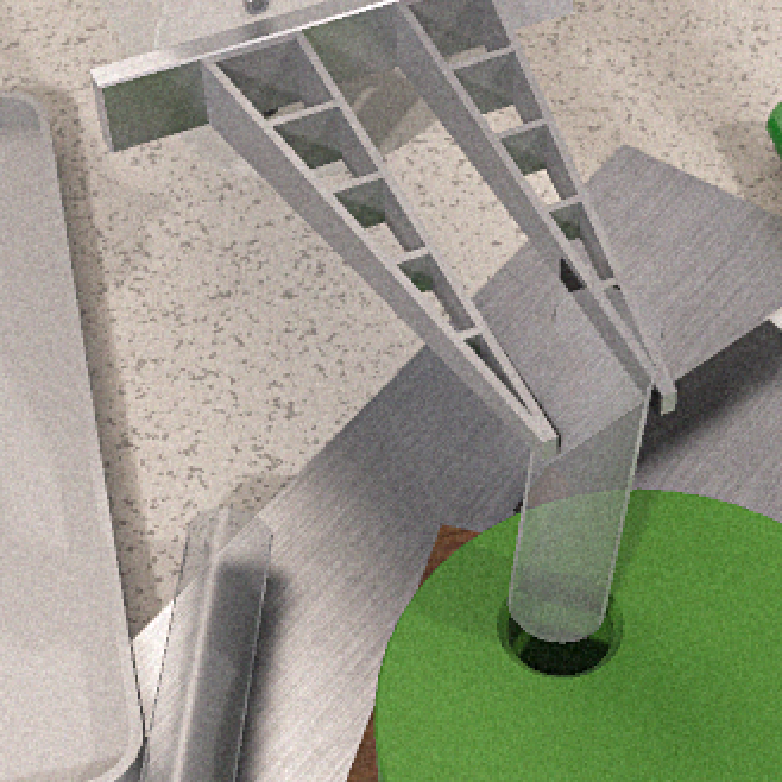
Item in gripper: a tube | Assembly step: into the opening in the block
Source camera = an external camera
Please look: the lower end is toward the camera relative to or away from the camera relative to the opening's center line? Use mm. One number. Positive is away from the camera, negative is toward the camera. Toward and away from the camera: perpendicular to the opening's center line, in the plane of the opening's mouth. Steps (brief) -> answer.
Lower end at [556, 608], opening at [560, 624]
Gap along the axis ≈ 2.8 mm
Pushed straight in, it lands at [555, 616]
Its miss has a component of 8.0 px away from the camera
Scale that way ≈ 4.35 px/mm
Offset = 8.0 / 4.35 = 1.8 mm
So: 1.8
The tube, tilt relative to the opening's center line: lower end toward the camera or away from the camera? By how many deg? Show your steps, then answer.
Lower end at [556, 608]
50 mm back along its center line: [591, 416]
If it were straight, that would be at [562, 440]
The difference has a component of 27.9 px away from the camera
At about 4.44 px/mm, that's 27.9 / 4.44 = 6.3 mm
Its back end leans asin(6.3 / 50) = 7° that way, so its lower end points toward the camera
So: 7 degrees toward
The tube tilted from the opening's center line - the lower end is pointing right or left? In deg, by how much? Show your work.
Lower end at [556, 608]
50 mm back along its center line: [591, 416]
If it were straight, that would be at [562, 440]
The difference has a component of 27.8 px right
At about 5.79 px/mm, that's 27.8 / 5.79 = 4.8 mm
Its back end leans asin(4.8 / 50) = 6° that way, so its lower end points left
So: 6 degrees left
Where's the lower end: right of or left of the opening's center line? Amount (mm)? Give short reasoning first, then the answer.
Lower end at [556, 608], opening at [560, 624]
Gap along the axis ≈ 2.8 mm
Pushed straight in, it lands at [555, 616]
Its miss has a component of 5.3 px left
Scale that way ≈ 5.24 px/mm
Offset = 5.3 / 5.24 = 1.0 mm
So: 1.0 mm left
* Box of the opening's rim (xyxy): [507, 581, 614, 669]
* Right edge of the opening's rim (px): [614, 626]
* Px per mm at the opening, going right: 5.2
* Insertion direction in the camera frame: [-0.03, 0.66, 0.75]
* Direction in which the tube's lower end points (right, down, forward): [-0.13, 0.74, 0.65]
